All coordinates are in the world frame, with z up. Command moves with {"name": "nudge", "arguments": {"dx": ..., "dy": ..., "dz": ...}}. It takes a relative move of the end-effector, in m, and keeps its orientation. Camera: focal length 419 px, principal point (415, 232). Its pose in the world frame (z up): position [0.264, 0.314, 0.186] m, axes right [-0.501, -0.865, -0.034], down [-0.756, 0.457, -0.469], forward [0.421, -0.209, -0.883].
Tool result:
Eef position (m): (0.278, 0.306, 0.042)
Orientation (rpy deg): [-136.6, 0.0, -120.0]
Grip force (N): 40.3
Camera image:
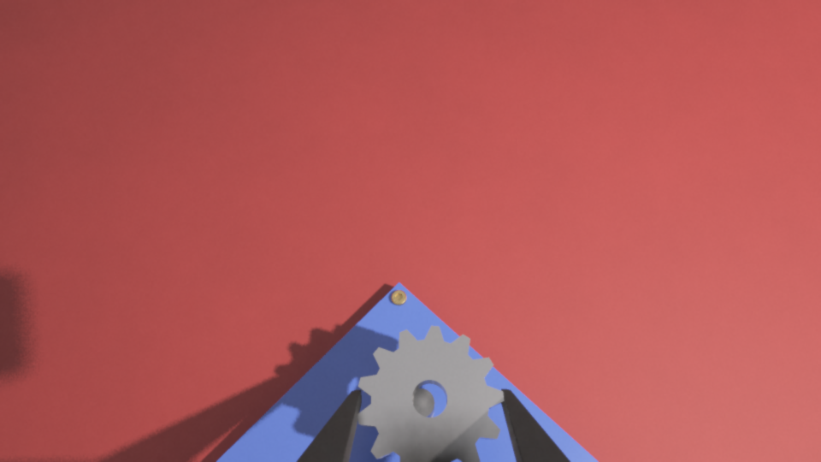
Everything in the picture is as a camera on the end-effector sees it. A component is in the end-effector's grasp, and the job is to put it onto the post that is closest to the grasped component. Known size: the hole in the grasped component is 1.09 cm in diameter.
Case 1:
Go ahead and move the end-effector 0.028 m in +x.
{"name": "nudge", "arguments": {"dx": 0.028, "dy": 0.000, "dz": 0.000}}

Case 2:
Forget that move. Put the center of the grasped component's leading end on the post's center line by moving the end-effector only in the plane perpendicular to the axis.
{"name": "nudge", "arguments": {"dx": 0.002, "dy": 0.003, "dz": 0.000}}
